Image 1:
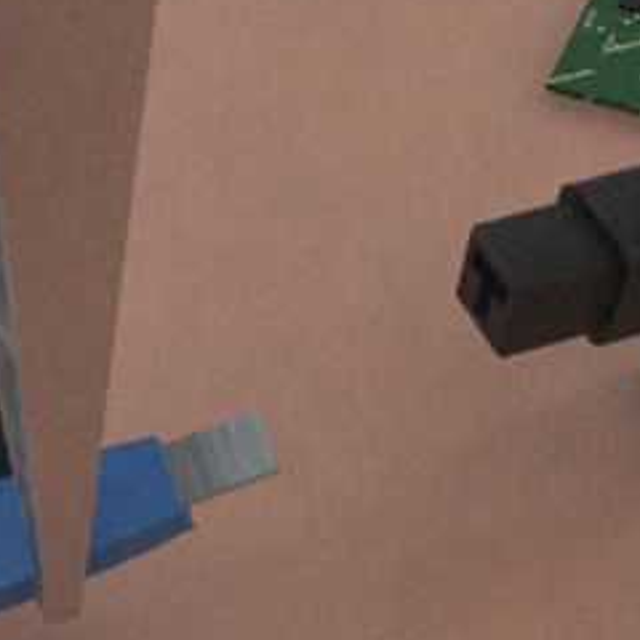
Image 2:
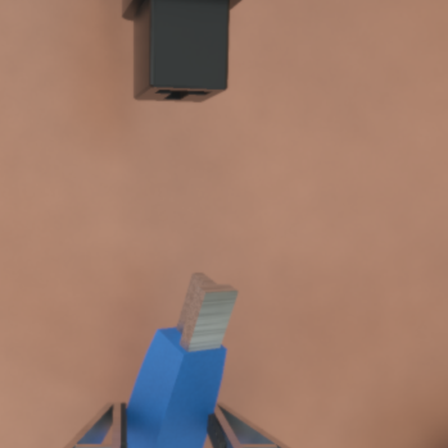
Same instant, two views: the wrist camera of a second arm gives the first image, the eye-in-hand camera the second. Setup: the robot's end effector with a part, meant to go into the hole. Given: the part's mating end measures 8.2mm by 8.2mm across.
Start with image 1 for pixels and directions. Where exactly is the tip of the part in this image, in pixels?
(271, 446)
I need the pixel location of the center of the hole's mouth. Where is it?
(485, 292)
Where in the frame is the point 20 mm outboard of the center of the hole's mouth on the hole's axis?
(344, 331)
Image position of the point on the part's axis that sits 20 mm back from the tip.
(126, 500)
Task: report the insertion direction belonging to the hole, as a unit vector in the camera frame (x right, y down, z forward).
[0.95, -0.27, 0.14]
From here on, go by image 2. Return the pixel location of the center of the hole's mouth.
(178, 95)
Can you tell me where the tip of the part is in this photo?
(209, 281)
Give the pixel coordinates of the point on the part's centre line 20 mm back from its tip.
(183, 367)
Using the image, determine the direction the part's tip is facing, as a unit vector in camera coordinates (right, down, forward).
[0.21, -0.88, -0.43]
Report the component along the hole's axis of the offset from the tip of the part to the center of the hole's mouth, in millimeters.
33.3
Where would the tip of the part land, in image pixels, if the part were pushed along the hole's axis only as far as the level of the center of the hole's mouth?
(213, 103)
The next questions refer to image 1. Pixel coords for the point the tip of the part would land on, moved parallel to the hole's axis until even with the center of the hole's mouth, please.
(506, 379)
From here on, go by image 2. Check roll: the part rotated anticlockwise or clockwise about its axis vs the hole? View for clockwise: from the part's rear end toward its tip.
clockwise
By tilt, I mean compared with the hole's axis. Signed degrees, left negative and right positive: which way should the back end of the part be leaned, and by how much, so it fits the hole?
+14°
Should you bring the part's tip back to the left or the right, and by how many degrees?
The left, 14°
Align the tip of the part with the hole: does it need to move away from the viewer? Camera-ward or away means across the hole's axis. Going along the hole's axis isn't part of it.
no
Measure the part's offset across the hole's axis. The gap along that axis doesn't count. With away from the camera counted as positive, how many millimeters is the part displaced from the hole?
10.0 mm
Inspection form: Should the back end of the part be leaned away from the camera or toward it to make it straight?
The back end should be leaned 16° toward the camera.
